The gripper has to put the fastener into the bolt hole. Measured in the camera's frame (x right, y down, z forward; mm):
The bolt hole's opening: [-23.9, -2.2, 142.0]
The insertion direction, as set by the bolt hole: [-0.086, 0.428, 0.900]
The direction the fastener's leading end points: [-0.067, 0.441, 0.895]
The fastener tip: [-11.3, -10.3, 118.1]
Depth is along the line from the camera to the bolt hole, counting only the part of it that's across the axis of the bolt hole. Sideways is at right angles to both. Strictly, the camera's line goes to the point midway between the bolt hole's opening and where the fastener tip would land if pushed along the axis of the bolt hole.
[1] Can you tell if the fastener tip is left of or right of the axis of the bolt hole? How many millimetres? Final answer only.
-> Right, 10 mm

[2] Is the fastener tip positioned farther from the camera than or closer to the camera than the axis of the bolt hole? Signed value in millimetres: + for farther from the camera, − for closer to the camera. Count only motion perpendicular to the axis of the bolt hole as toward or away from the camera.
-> -4

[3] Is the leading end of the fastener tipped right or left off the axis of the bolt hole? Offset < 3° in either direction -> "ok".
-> ok

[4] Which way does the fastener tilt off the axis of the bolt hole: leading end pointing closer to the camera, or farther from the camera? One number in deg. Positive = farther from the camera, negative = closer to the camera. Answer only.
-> -1
